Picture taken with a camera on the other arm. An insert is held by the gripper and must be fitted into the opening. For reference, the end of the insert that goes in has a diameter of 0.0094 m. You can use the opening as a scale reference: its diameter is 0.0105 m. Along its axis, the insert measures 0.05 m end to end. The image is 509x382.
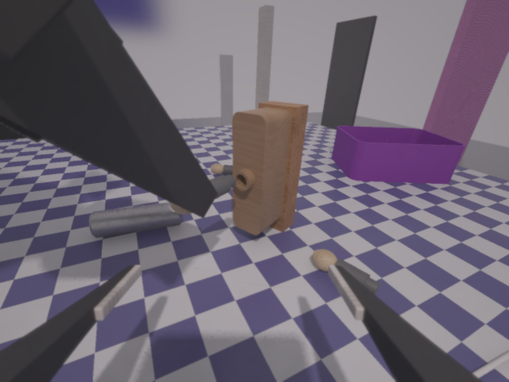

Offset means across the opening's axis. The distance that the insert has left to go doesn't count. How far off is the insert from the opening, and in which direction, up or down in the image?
3.2 mm up
